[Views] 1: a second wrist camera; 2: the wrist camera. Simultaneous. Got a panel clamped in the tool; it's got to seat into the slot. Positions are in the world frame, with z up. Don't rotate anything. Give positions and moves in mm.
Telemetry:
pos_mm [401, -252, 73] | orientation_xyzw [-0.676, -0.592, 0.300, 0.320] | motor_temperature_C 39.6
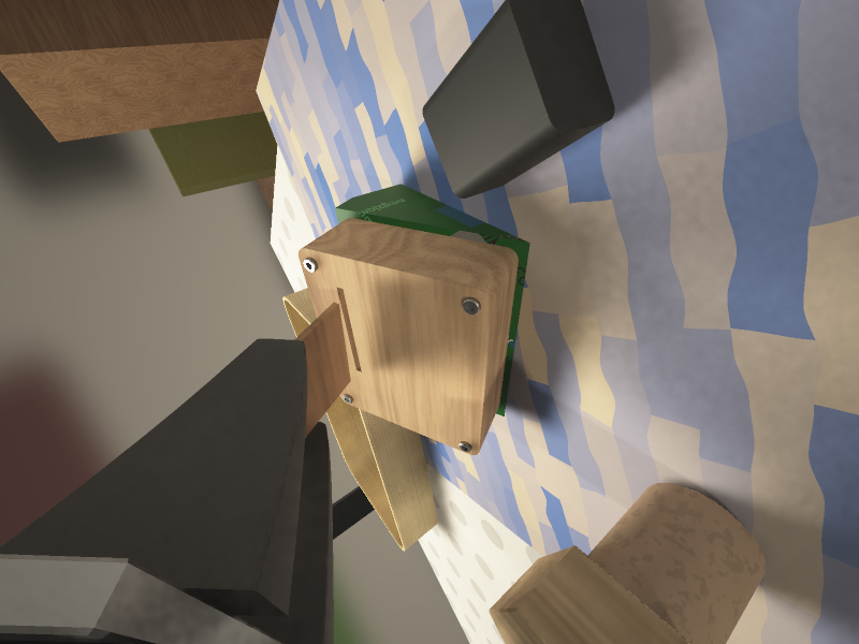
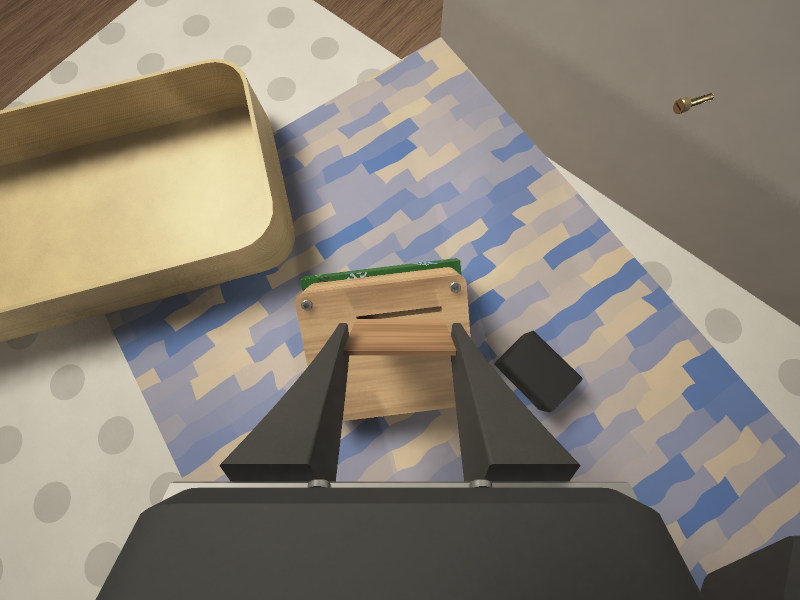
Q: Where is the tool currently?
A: [401, -252, 73]
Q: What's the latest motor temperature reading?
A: 39.6 C
